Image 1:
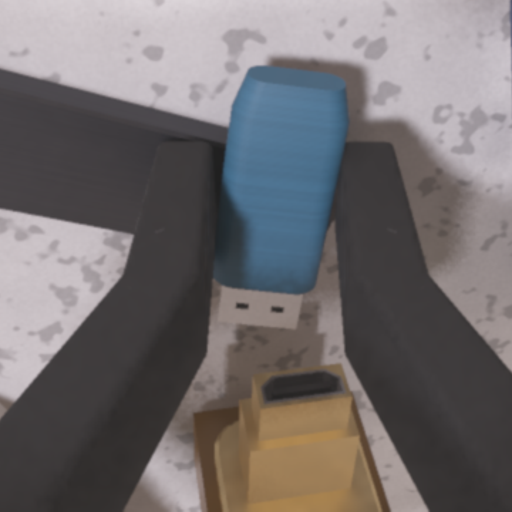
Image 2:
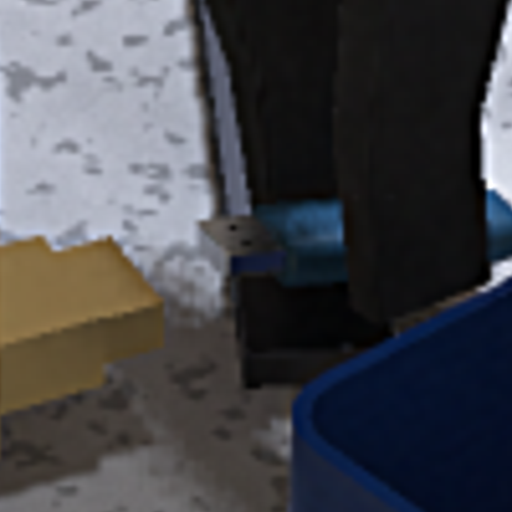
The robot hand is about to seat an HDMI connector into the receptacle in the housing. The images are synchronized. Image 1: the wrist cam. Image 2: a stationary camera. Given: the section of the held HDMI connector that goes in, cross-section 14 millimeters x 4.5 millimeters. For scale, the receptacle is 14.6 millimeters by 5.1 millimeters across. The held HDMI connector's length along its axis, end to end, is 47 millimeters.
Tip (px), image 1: (256, 318)
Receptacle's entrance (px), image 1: (302, 385)
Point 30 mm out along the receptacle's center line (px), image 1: (313, 272)
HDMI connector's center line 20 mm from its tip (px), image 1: (272, 226)
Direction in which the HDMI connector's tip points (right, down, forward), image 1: [-0.14, 0.85, 0.50]
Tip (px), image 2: (211, 252)
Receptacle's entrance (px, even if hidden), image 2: (137, 291)
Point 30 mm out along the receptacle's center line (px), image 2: (323, 239)
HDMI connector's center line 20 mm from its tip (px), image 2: (338, 239)
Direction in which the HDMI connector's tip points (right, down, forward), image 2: [-0.93, 0.13, -0.34]
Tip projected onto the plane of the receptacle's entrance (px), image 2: (111, 279)
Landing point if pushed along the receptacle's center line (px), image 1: (254, 375)
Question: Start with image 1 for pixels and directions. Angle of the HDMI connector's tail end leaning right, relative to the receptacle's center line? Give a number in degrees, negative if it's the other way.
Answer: 5.0
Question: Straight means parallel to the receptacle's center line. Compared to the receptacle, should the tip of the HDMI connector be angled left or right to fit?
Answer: Right.
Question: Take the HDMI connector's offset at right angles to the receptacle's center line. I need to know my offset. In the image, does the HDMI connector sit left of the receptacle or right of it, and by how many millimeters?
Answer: Left of it, 9 mm
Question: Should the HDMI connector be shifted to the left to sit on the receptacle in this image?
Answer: No
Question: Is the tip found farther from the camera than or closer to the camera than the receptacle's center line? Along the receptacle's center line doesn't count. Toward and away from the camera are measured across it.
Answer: Farther
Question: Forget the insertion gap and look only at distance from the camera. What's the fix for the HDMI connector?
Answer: Move it toward the camera.
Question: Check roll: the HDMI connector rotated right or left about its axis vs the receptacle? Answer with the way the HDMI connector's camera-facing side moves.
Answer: Left
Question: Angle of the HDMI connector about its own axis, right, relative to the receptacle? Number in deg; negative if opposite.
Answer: -11.1
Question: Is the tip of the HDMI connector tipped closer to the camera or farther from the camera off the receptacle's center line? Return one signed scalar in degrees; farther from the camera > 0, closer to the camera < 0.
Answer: -7.6
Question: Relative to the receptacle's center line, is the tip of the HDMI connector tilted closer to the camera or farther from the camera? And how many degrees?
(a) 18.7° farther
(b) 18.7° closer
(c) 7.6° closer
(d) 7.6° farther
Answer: c
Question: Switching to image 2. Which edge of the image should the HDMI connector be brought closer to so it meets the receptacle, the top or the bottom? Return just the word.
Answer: bottom
